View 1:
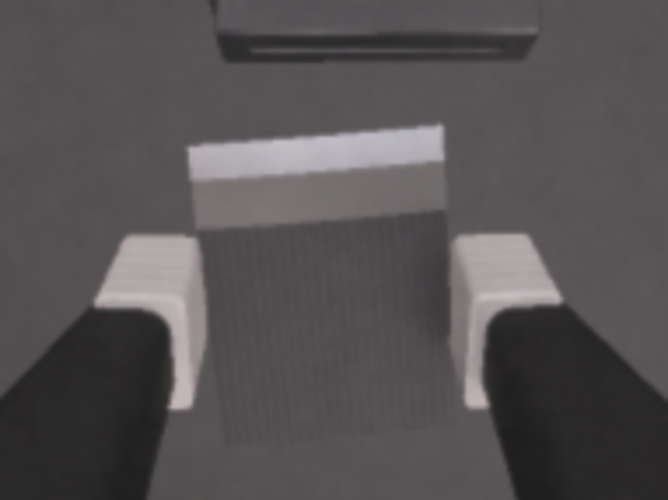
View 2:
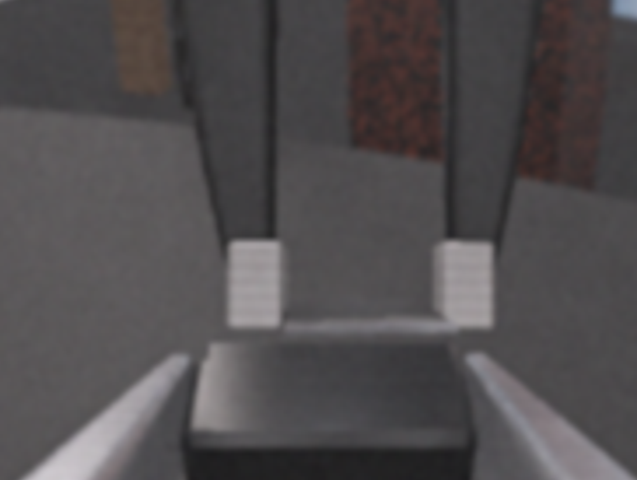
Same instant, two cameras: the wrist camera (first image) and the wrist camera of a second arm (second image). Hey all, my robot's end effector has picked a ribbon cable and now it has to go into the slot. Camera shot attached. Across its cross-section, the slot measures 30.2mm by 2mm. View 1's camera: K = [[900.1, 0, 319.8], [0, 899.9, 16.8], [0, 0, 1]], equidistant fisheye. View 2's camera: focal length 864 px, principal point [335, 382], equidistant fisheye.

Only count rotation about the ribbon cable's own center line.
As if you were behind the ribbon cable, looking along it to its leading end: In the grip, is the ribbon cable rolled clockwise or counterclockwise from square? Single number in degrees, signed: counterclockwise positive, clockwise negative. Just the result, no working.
-1.0

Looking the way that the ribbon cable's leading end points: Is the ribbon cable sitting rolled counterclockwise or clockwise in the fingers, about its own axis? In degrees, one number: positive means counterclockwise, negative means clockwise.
-1.0

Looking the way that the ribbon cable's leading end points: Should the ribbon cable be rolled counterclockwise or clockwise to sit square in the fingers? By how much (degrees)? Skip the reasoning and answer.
Counterclockwise, 1.0°
